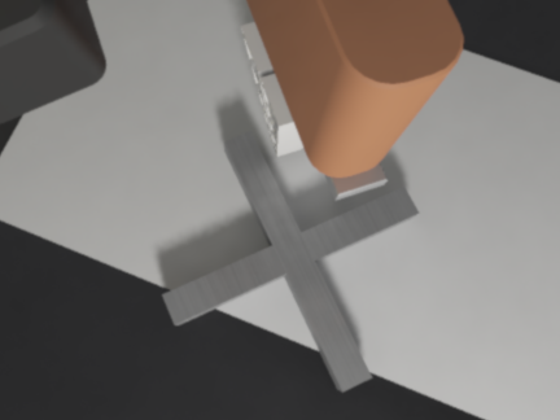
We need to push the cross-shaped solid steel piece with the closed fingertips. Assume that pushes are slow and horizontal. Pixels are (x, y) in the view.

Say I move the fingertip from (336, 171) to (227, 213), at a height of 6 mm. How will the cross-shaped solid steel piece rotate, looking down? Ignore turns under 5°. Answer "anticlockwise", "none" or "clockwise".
anticlockwise
